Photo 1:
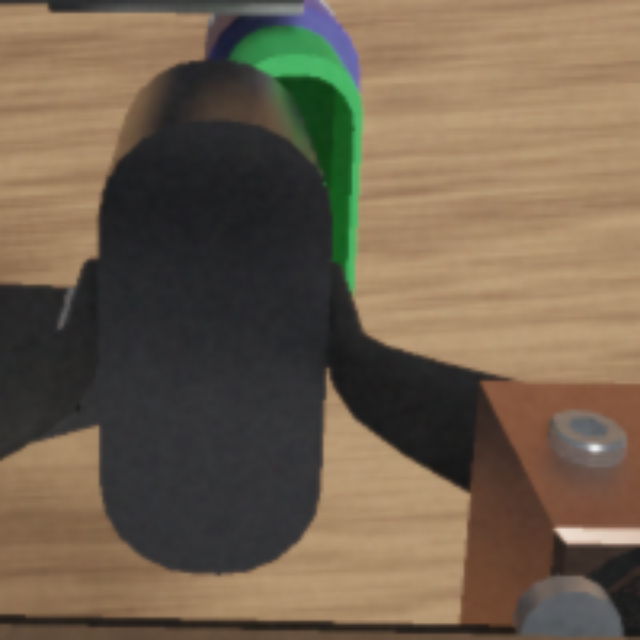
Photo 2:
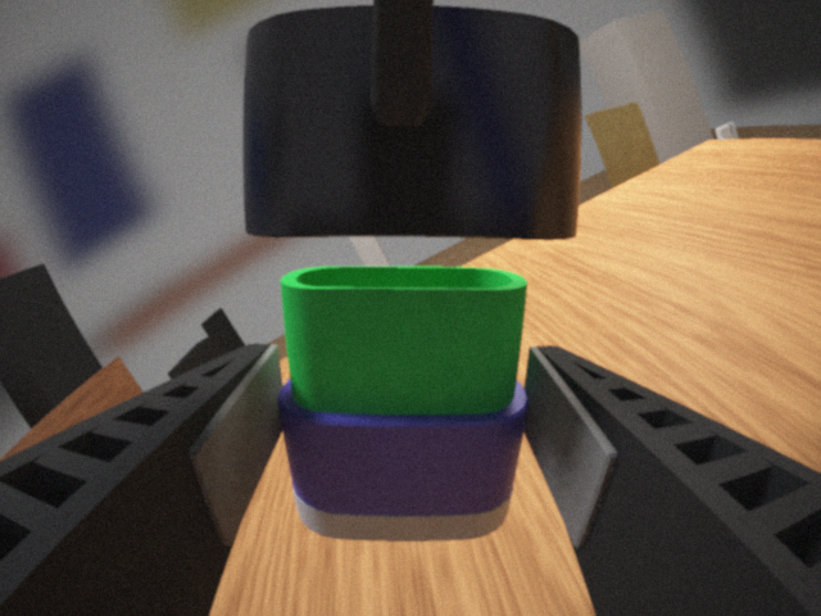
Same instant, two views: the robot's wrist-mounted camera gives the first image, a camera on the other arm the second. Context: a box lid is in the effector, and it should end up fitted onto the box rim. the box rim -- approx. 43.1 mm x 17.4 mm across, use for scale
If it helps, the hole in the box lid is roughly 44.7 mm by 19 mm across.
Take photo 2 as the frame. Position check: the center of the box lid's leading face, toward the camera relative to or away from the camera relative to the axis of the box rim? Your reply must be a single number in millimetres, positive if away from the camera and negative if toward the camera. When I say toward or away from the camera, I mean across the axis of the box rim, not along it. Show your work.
Photo 2: leading end at [411, 227], box rim at [404, 276]
Photo 1: leading end at [211, 249], box rim at [291, 215]
Let g be the gap along the axis, d the offset away from photo 2's camera, and s the offset to the right in photo 2
s ≈ 1.1 mm
In photo 2 it looks 7.0 mm out along the axis: 0.97 g + 0.23 d = 7.0
In photo 1 it looks -10.5 mm across the axis (right is positive): 0.97 d - 0.25 s = -10.5
Solving: g = 9.7 mm, d = -10.5 mm
Answer: -10.5

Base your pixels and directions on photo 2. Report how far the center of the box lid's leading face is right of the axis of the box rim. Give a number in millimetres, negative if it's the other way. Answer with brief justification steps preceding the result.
Leading end at [411, 227], box rim at [404, 276]
Gap along the axis ≈ 9.6 mm
Pushed straight on, it lands at [411, 292]
Its miss has a component of 7.0 px right
Scale that way ≈ 6.22 px/mm
Offset = 7.0 / 6.22 = 1.1 mm
Answer: 1.1
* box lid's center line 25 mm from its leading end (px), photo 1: [212, 343]
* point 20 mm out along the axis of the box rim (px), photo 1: [306, 276]
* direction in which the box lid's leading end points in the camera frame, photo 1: [0.02, -0.23, 0.97]
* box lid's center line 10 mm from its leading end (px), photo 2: [412, 157]
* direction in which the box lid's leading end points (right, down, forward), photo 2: [-0.01, 0.96, 0.29]
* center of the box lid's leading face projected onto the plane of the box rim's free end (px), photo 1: [211, 221]

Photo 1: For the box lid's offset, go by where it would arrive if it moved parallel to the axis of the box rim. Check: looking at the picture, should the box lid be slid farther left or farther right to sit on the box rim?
Farther right

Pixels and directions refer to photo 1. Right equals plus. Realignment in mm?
10.6 mm
